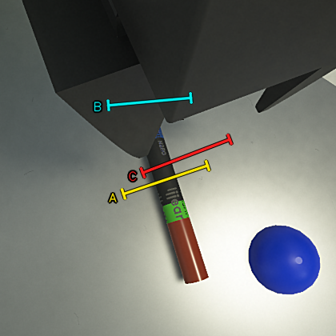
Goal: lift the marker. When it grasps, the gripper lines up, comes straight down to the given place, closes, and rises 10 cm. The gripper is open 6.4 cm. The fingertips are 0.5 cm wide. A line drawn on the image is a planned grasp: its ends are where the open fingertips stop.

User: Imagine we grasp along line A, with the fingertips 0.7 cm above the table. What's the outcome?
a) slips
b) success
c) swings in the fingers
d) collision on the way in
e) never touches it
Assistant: b
